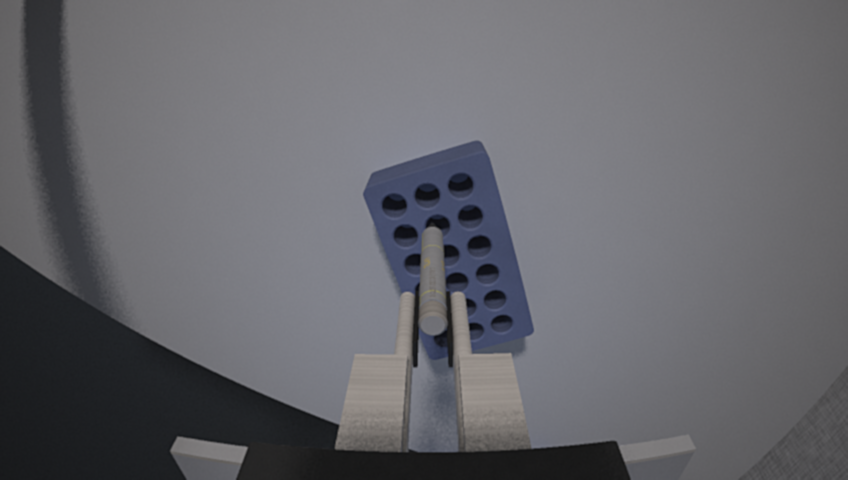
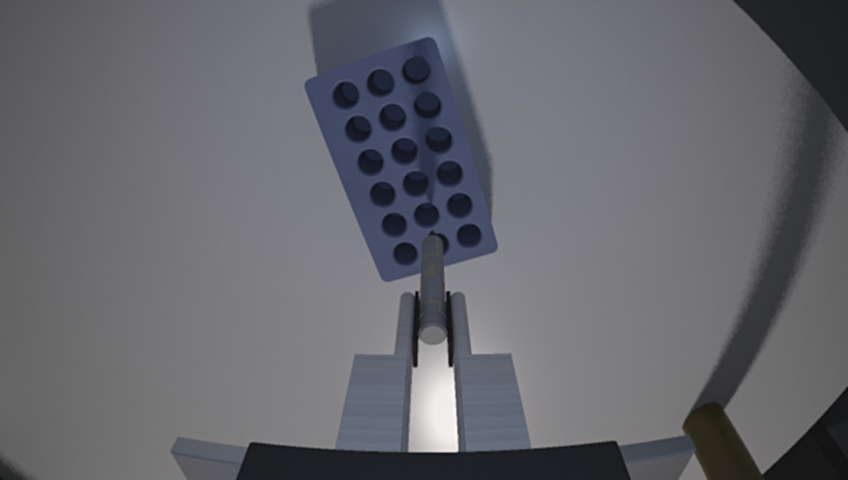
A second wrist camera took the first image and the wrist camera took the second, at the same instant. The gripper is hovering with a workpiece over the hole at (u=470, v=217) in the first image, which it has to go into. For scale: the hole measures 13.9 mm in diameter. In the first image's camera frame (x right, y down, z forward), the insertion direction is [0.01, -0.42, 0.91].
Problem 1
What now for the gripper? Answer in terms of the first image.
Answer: Shift the workpiece 0.0210 m right and 0.0027 m farther from the camera. Then slide it straight in.
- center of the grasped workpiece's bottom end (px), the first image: x=432, y=223
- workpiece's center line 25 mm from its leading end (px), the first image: x=432, y=243
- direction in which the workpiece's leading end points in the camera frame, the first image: [0.01, -0.42, 0.91]
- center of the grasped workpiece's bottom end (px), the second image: x=432, y=230
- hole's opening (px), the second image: x=394, y=224
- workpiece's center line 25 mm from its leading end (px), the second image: x=432, y=251
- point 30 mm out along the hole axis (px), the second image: x=389, y=248
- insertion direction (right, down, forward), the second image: [0.01, -0.42, 0.91]
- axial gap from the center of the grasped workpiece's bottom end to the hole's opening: 0.0080 m
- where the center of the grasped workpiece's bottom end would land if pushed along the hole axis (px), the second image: x=432, y=225
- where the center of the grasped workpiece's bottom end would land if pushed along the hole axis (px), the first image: x=432, y=217
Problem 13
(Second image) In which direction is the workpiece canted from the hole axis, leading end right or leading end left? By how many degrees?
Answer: 0 deg
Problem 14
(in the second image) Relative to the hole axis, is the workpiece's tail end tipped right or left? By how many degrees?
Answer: 0 deg
